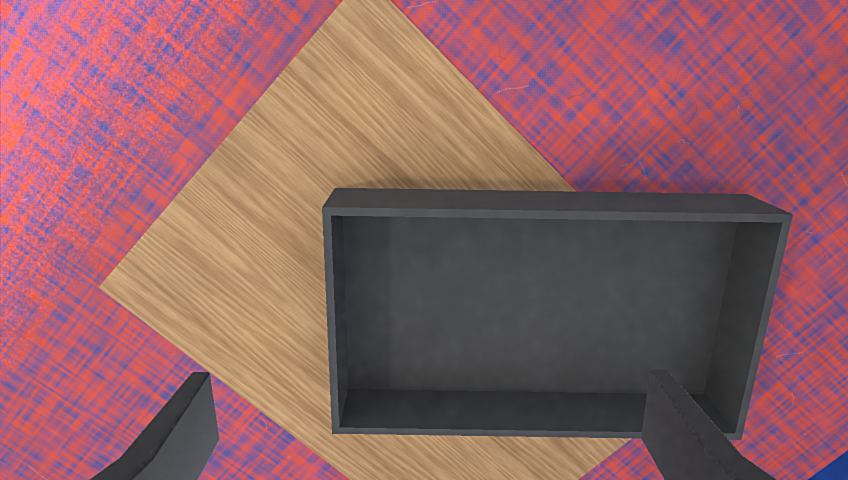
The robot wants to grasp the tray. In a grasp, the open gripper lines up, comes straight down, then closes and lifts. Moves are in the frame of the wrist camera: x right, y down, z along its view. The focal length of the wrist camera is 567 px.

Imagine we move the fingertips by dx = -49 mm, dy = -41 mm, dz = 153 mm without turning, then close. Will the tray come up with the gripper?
Yes

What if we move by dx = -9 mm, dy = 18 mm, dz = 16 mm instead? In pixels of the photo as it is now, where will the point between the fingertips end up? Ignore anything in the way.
(395, 458)

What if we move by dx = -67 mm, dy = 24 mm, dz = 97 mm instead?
(259, 394)
